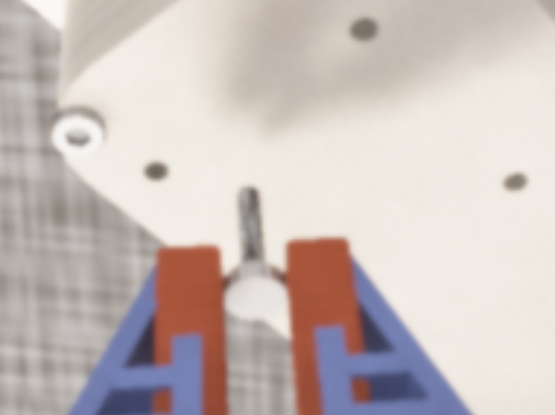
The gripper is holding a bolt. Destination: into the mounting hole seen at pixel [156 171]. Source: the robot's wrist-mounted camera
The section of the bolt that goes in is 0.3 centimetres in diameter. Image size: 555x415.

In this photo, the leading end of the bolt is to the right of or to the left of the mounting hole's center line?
right

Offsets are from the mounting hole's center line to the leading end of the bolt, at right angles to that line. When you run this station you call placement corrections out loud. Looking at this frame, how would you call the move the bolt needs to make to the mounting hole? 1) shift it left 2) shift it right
1

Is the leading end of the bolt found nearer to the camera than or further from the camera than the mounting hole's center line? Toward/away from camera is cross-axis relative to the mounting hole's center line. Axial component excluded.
nearer

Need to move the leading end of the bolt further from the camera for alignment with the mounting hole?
yes

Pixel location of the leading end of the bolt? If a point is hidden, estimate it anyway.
(248, 193)

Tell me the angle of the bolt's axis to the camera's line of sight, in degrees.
44.0

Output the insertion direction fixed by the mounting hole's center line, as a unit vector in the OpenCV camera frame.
[-0.06, -0.71, 0.70]

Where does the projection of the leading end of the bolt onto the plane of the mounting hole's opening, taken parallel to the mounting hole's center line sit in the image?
(244, 149)
